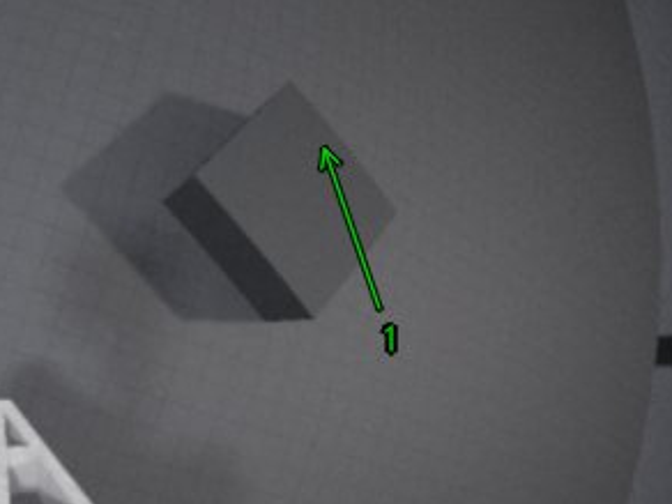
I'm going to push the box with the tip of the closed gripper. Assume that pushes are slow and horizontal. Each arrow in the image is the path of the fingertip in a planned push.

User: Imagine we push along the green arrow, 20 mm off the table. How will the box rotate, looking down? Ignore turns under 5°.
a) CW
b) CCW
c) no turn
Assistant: b
